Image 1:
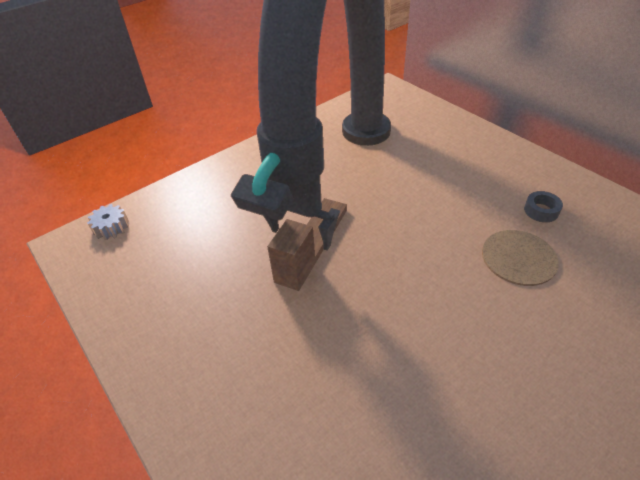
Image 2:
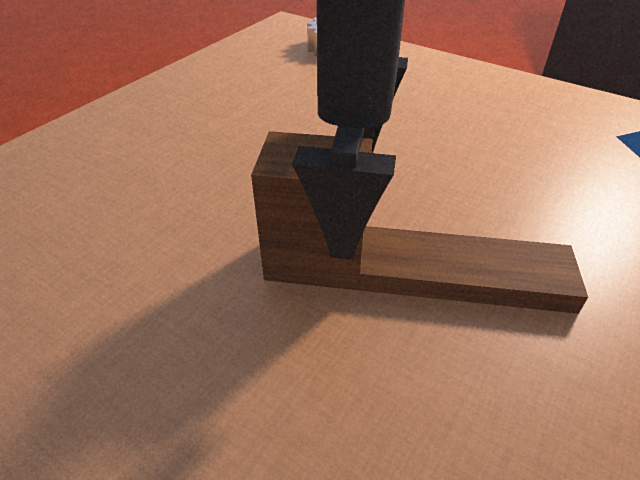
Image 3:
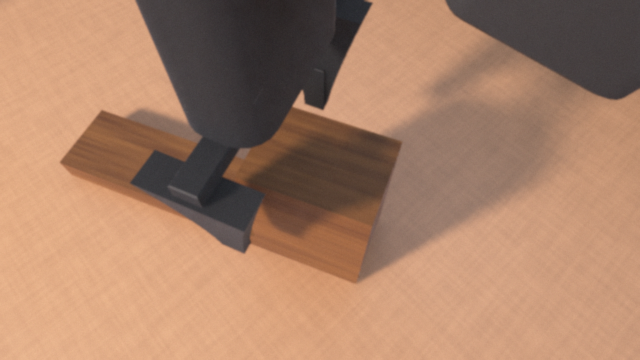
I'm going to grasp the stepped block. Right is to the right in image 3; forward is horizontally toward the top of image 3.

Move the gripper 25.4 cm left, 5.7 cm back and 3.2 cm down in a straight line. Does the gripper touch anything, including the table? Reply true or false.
false
